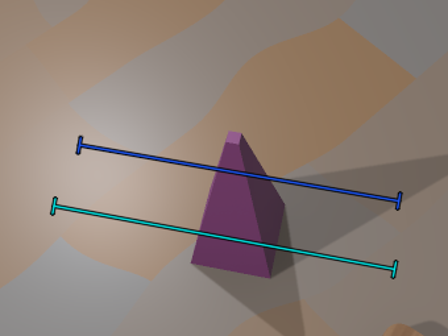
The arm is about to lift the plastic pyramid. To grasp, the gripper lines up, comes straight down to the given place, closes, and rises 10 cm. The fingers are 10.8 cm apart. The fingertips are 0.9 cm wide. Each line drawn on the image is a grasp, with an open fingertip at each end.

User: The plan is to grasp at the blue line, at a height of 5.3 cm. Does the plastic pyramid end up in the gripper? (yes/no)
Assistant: yes
